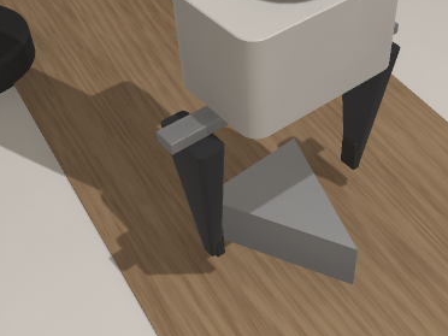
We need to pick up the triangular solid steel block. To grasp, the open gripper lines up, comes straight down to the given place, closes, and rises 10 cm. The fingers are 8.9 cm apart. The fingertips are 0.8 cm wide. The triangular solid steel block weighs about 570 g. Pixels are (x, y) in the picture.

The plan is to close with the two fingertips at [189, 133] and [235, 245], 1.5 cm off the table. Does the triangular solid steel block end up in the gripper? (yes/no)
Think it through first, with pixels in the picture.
Way in: clear.
The fingers overlap it by 1.4 cm from their tips.
They meet a corner or a slope.
That's too steep for friction to hold.
Answer: no
